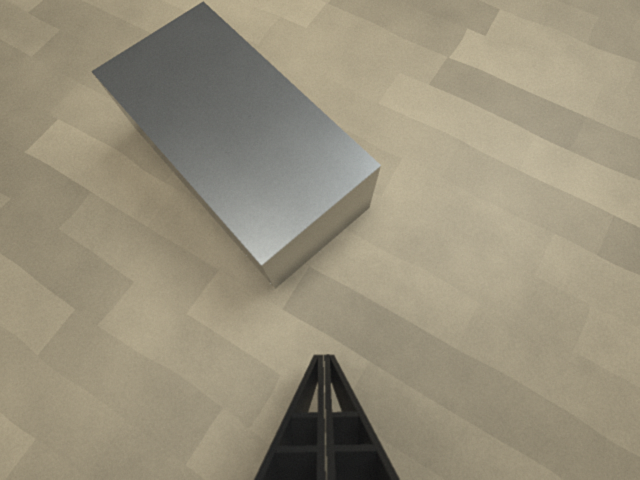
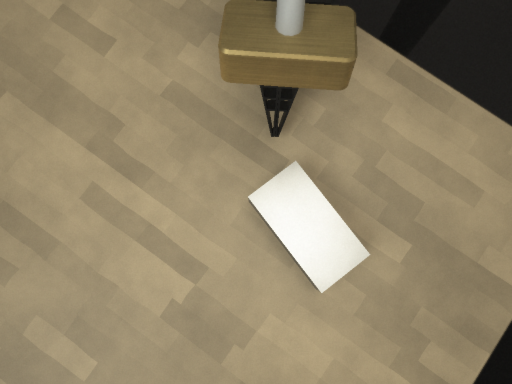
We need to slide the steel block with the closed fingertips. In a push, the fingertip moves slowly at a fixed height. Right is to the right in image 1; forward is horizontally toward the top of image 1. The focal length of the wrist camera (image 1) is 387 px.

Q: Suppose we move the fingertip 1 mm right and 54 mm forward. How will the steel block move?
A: It slides, and turns counterclockwise by about 10° (seen from above).

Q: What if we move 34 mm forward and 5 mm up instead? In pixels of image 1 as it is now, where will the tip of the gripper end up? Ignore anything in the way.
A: [323, 259]

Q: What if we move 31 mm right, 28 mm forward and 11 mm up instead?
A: [419, 273]

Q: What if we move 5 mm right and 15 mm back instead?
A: [339, 417]

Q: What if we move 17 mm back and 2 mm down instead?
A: [324, 423]
